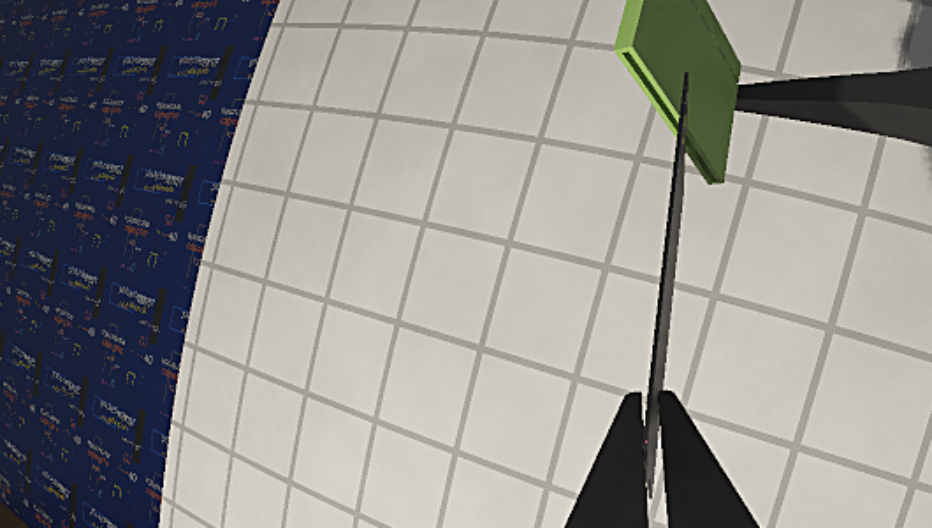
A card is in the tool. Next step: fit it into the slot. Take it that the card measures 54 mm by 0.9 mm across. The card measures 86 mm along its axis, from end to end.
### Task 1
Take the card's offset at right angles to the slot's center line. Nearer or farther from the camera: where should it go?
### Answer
nearer

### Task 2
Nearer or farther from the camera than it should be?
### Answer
farther

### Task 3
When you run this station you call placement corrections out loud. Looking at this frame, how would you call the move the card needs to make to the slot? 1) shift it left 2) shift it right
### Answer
1

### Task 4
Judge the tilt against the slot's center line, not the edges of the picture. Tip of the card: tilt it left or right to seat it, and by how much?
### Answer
Right by 3°

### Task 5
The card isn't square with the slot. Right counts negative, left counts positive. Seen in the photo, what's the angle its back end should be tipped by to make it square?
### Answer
3°

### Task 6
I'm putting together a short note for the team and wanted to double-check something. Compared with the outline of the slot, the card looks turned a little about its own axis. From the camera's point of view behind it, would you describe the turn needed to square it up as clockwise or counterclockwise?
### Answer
Counterclockwise

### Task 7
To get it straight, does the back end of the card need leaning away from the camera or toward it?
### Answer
Away from the camera

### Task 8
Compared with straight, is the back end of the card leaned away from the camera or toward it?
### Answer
Toward the camera
